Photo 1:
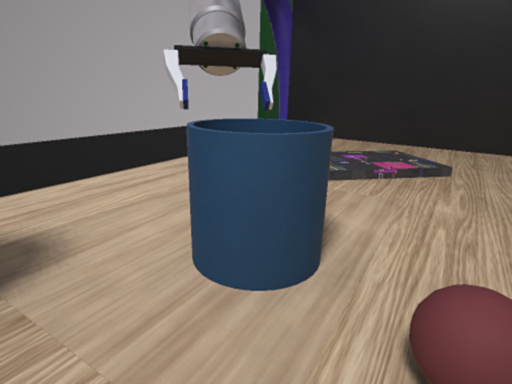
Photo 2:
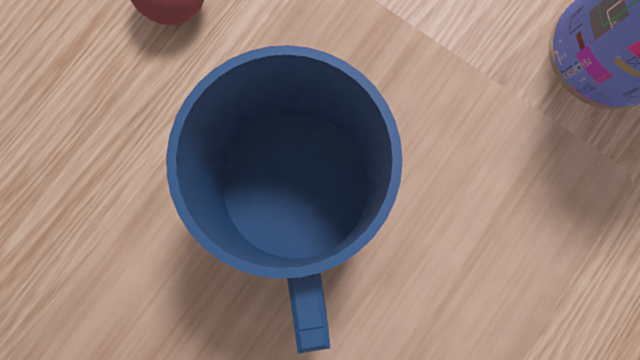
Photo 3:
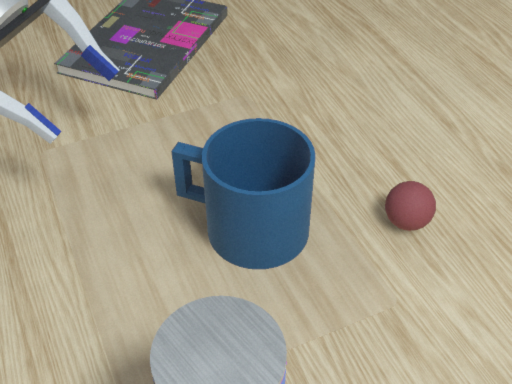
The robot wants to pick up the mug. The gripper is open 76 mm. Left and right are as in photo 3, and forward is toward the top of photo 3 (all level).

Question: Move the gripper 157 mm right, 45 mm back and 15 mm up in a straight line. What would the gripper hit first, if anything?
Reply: Nothing
